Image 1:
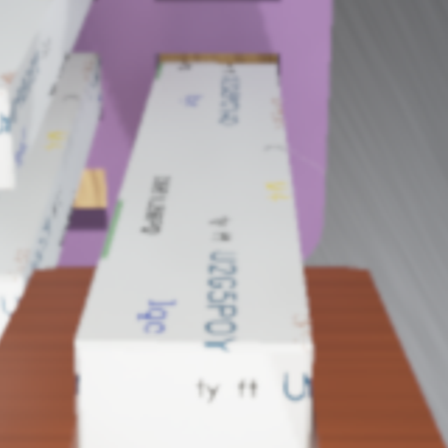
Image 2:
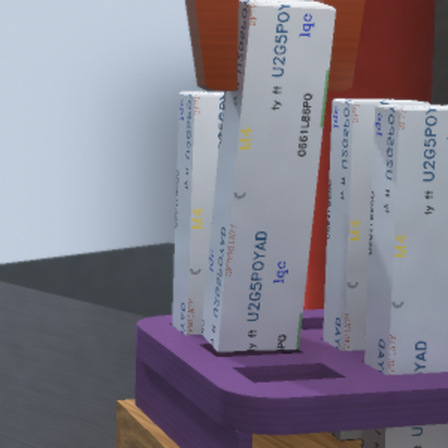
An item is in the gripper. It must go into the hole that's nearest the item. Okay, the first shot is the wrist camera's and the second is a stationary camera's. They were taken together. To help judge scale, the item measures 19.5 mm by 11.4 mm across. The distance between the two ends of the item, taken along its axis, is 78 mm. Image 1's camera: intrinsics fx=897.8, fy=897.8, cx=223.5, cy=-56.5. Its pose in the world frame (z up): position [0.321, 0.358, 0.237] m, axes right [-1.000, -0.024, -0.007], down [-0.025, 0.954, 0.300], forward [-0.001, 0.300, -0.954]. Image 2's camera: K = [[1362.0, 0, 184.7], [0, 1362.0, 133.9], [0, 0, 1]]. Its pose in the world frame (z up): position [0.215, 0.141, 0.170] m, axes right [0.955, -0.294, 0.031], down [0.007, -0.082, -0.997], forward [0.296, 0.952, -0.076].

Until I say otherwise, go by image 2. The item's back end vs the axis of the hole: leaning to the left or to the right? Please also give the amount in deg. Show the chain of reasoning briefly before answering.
Leading end at [249, 343]
50 mm back along its center line: [271, 128]
If it were straight, that would be at [257, 123]
The difference has a component of 14.1 px to the right
At about 4.51 px/mm, that's 14.1 / 4.51 = 3.1 mm
Its back end leans asin(3.1 / 50) = 4° that way, so its leading end points to the left
Final answer: right, 4 deg

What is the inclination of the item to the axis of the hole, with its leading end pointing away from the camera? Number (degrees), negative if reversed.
7
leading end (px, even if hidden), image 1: [218, 95]
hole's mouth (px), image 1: [218, 87]
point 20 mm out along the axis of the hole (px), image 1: [216, 148]
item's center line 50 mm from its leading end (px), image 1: [206, 241]
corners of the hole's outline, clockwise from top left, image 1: [155, 53], [280, 53], [279, 121], [157, 121]
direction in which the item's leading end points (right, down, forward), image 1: [0.02, -0.17, 0.99]
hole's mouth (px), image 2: [250, 348]
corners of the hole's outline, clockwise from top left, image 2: [198, 344], [282, 340], [304, 352], [217, 357]
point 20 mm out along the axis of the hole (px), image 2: [253, 261]
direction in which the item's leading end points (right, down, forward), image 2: [-0.09, 0.98, 0.20]
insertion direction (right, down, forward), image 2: [-0.03, 1.00, 0.08]
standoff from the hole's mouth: 1.0 mm
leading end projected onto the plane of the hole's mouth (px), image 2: [249, 347]
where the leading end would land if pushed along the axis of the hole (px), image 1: [218, 92]
